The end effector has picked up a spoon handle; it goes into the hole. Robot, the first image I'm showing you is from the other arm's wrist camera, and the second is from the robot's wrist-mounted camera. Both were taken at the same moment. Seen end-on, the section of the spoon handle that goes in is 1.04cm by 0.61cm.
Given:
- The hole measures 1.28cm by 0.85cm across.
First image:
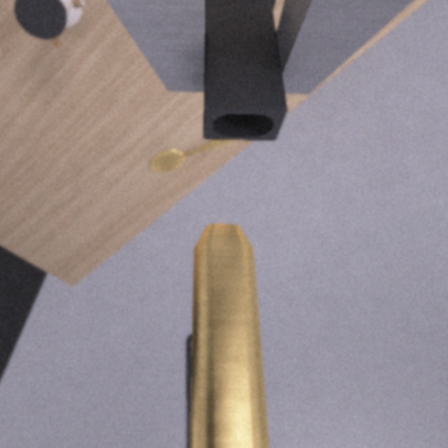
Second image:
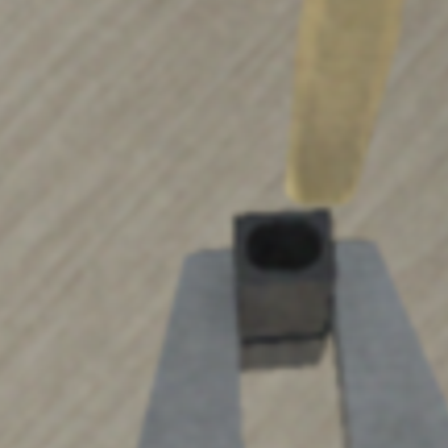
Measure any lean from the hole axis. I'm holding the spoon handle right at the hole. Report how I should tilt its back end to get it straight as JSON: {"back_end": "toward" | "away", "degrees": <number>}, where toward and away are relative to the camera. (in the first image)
{"back_end": "away", "degrees": 2}

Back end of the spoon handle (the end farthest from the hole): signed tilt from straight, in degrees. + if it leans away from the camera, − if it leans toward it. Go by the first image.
-2°

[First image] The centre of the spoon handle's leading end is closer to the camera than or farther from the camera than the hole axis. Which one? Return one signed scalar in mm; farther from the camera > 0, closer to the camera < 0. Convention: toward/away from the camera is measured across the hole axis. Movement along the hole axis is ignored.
0.5

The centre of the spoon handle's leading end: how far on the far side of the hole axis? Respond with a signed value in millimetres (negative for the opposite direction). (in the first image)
0.5

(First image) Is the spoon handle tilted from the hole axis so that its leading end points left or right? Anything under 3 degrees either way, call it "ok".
ok

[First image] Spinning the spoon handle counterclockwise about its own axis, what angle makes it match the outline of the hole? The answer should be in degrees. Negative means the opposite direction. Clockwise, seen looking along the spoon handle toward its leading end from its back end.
5

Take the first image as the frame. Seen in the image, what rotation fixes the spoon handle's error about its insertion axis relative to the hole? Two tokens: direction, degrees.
anticlockwise 5

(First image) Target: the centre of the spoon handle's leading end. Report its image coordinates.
(223, 227)

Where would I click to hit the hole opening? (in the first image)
(243, 126)

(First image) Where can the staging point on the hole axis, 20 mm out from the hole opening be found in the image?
(248, 219)

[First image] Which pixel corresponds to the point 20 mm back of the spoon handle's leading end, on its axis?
(227, 361)

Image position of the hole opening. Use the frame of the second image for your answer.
(284, 245)

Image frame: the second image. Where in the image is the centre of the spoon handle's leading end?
(319, 193)

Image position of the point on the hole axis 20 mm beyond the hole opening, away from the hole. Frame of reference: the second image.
(288, 204)

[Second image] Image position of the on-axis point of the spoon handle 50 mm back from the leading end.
(346, 46)

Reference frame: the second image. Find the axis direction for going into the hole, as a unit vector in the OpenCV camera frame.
[-0.06, 0.47, 0.88]

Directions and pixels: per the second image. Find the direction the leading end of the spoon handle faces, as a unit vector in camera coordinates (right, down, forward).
[-0.06, 0.44, 0.90]

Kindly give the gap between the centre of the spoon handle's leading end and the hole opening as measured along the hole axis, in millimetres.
21.0 mm

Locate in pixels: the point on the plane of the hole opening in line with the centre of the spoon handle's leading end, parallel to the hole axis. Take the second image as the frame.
(311, 237)

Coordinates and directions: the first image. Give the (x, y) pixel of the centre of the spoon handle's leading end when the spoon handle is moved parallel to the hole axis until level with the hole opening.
(221, 128)

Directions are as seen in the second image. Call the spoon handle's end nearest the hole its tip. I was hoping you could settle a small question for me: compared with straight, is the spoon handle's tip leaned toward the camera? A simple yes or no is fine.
No

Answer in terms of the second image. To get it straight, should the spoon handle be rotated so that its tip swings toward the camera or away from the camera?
Toward the camera
